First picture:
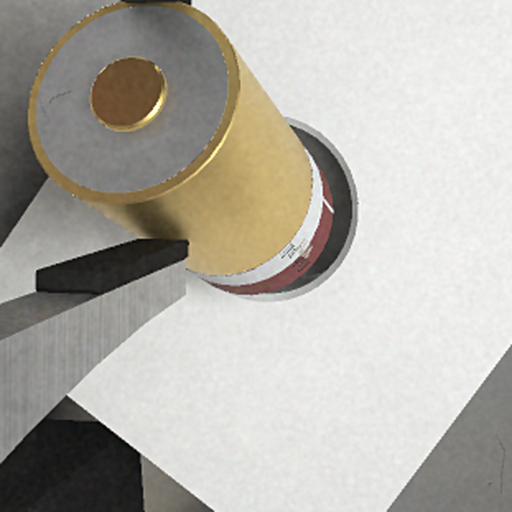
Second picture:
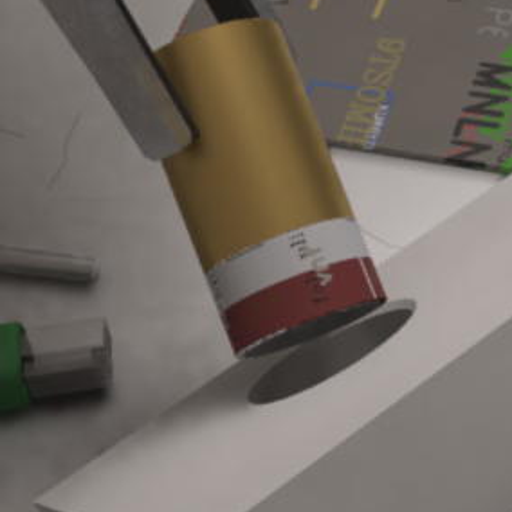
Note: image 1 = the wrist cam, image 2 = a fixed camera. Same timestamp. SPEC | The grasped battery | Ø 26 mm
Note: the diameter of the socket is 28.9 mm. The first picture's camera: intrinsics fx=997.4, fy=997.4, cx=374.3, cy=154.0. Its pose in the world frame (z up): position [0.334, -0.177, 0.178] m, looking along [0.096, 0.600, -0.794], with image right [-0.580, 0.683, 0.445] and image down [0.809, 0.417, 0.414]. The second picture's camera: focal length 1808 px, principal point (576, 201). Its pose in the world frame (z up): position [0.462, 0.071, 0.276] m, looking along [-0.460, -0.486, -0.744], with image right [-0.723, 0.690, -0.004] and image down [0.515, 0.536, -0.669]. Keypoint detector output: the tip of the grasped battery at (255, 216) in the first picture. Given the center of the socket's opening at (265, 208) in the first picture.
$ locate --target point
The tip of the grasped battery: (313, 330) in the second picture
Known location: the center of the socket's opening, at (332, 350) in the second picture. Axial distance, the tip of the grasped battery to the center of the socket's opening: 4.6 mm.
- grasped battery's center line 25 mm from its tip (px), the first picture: (203, 166)
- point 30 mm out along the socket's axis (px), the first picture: (212, 225)
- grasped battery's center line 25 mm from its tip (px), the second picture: (258, 189)
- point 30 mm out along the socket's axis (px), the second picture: (238, 192)
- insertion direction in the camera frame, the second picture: [0.47, 0.86, 0.22]
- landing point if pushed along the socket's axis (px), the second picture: (327, 354)
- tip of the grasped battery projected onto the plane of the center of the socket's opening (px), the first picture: (261, 213)
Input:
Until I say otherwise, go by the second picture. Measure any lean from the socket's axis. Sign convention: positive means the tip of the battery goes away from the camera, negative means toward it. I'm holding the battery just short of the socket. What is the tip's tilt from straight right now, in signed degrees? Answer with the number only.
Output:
-19
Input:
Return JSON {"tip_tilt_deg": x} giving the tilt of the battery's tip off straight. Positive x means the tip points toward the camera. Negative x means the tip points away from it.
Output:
{"tip_tilt_deg": 19}
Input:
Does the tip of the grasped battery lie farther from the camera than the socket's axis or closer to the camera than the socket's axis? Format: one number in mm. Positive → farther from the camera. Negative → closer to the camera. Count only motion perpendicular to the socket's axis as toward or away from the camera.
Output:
0
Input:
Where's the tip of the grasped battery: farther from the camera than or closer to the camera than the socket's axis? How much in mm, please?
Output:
0 mm
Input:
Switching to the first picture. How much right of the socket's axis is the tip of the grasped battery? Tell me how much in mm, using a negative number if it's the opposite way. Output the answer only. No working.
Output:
-1
